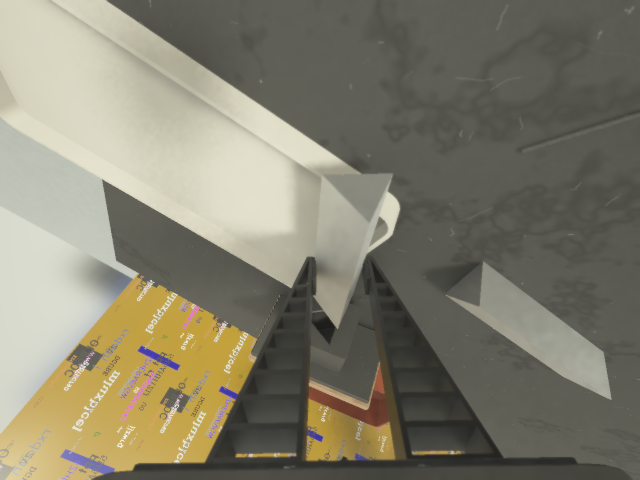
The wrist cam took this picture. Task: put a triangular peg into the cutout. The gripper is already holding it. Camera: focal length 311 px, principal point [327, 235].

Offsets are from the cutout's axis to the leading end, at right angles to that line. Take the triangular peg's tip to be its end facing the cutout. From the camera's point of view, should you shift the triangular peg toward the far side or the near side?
The far side

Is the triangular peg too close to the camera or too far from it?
Too close

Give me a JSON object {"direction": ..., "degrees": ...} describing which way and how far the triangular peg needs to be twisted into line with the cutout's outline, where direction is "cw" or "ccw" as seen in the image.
{"direction": "ccw", "degrees": 4}

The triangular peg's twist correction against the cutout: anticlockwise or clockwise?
The twist correction is anticlockwise.
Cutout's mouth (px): [325, 321]
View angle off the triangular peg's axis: 24 degrees
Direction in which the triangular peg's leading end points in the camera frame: [-0.08, 0.59, 0.81]
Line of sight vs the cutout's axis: 21 degrees
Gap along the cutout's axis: 40.5 mm
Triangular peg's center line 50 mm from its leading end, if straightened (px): [343, 265]
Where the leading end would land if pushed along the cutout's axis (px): [329, 326]
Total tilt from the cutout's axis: 0 degrees
